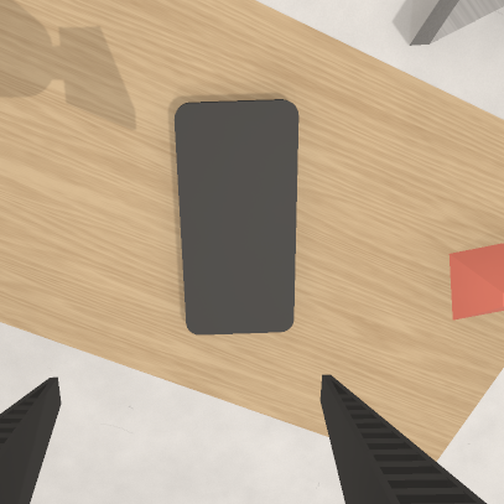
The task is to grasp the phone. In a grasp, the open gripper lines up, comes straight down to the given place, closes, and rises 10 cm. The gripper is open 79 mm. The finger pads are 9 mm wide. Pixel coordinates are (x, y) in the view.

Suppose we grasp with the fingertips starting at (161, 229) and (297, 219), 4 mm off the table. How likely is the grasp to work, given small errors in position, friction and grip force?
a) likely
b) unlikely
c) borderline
c
